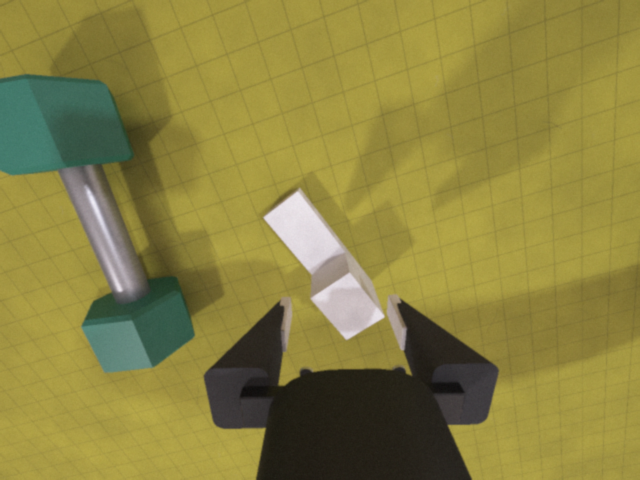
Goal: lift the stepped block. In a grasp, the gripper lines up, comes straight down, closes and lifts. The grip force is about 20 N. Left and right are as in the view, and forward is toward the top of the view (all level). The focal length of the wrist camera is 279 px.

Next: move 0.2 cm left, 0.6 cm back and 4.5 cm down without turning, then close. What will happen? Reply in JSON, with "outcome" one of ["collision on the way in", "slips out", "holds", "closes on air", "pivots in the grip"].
{"outcome": "holds"}

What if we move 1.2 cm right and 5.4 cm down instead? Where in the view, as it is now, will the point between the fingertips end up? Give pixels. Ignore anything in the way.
(349, 268)

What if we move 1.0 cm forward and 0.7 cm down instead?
(339, 285)

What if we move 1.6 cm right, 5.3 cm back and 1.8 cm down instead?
(356, 352)

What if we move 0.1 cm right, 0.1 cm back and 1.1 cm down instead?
(339, 298)

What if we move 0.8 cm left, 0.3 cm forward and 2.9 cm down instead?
(325, 279)

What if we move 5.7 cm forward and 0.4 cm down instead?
(341, 217)

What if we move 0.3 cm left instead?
(334, 305)

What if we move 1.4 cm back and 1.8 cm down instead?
(337, 307)
